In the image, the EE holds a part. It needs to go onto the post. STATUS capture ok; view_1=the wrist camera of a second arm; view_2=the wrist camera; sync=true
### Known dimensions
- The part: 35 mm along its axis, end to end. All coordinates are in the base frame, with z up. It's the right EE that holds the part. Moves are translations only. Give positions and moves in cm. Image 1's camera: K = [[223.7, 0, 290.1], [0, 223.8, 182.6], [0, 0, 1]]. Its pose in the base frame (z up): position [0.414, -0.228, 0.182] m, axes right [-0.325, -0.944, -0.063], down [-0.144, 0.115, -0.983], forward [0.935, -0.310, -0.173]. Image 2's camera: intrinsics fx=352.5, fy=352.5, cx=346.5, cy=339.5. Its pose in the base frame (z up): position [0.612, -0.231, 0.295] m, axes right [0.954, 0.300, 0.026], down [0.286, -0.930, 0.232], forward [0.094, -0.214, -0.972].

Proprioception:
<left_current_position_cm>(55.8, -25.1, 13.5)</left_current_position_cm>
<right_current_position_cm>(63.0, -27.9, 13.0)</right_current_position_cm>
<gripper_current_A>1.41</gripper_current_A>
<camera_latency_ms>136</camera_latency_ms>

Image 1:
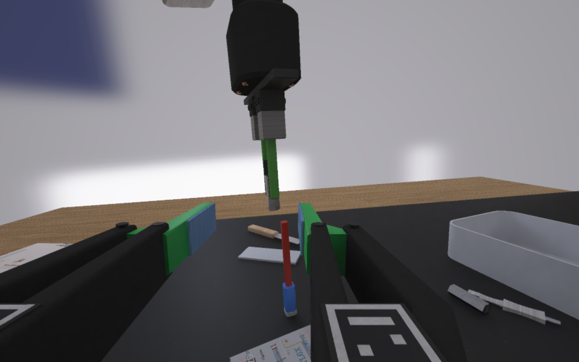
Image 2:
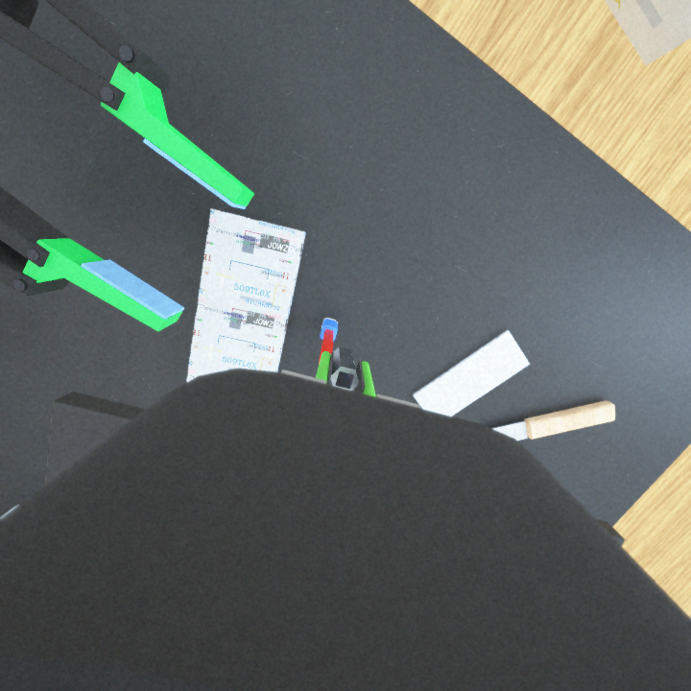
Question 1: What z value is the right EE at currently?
13.0
